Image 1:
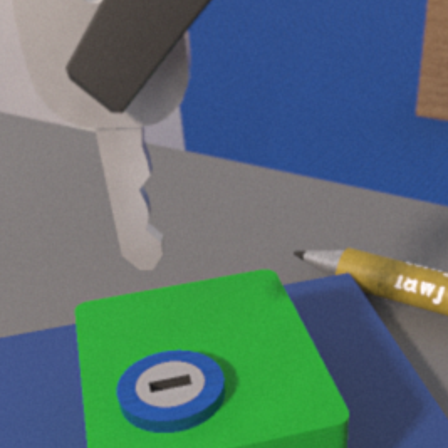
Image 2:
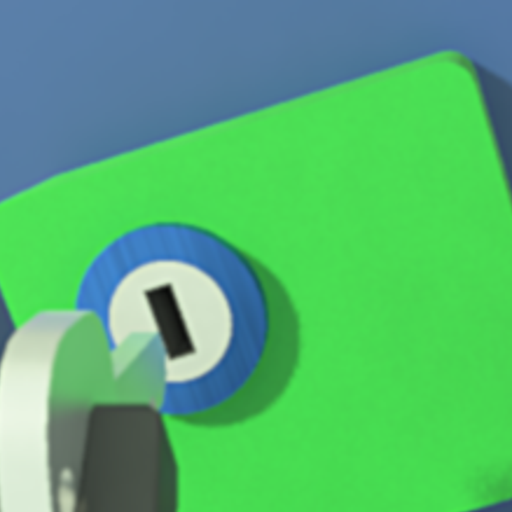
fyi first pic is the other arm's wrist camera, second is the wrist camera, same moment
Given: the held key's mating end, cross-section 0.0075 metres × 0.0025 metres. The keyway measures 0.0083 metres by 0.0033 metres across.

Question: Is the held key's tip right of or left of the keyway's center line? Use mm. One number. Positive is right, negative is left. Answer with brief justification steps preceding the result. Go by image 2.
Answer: Leading end at [153, 363], keyway at [170, 321]
Gap along the axis ≈ 24.9 mm
Pushed straight in, it lands at [194, 313]
Its miss has a component of 25.0 px right
Scale that way ≈ 8.96 px/mm
Offset = 25.0 / 8.96 = 2.8 mm
Final answer: +2.8

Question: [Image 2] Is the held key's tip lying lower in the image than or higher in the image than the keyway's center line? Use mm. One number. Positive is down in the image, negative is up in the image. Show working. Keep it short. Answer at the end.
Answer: Leading end at [153, 363], keyway at [170, 321]
Gap along the axis ≈ 24.9 mm
Pushed straight in, it lands at [194, 313]
Its miss has a component of 8.2 px up in the image
Scale that way ≈ 8.88 px/mm
Offset = 8.2 / 8.88 = 0.9 mm
Final answer: -0.9

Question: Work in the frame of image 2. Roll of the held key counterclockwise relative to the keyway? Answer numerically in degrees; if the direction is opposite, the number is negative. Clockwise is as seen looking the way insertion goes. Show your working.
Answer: Across its leading end, its midline runs from [140, 363] to [166, 363]
Matched to the keyway, that would run from [141, 367] to [165, 359]
So it's rolled about 17° clockwise
Final answer: -17

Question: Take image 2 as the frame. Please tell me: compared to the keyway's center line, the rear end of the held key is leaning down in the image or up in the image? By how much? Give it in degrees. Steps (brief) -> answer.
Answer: Leading end at [153, 363]
30 mm back along its center line: [83, 446]
If it were straight, that would be at [83, 446]
The difference has a component of 0.0 px down in the image
At about 12.06 px/mm, that's 0.0 / 12.06 = 0.0 mm
Its rear end leans asin(0.0 / 30) = 0° that way
Final answer: 0°
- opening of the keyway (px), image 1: [170, 383]
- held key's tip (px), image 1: [147, 266]
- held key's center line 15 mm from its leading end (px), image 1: [132, 185]
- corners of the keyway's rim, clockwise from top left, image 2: [143, 290], [171, 282], [197, 352], [169, 361]
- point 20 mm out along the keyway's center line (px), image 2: [135, 361]
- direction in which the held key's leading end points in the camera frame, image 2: [0.00, -0.32, 0.95]
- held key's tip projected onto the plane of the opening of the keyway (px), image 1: [167, 374]
